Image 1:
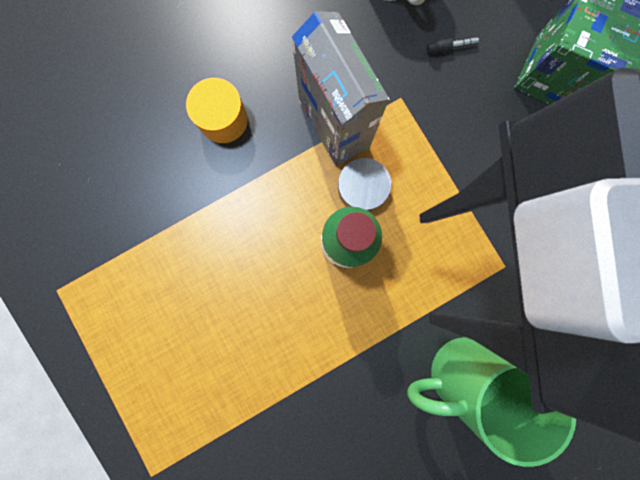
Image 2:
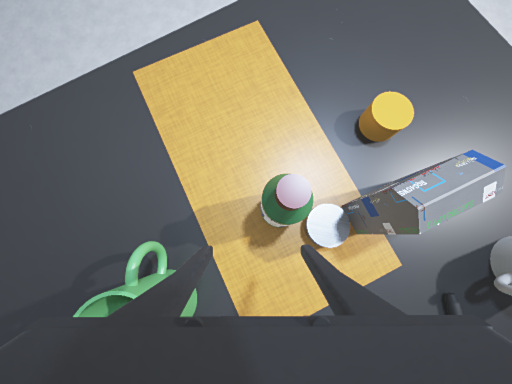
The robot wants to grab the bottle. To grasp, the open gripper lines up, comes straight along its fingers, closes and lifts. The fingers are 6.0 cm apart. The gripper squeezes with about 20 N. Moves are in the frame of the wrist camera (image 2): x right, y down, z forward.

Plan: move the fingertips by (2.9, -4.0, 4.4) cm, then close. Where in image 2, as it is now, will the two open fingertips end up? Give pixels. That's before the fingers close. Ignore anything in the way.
(256, 191) and (324, 191)

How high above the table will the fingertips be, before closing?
10.3 cm

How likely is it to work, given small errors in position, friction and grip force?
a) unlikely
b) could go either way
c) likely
c

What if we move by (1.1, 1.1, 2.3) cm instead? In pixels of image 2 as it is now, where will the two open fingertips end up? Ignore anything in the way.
(232, 257) and (308, 256)

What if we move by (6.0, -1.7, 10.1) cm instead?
(282, 212) and (334, 212)

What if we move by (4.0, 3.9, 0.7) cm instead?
(270, 302) and (354, 302)

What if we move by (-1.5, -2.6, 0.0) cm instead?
(190, 213) and (278, 212)
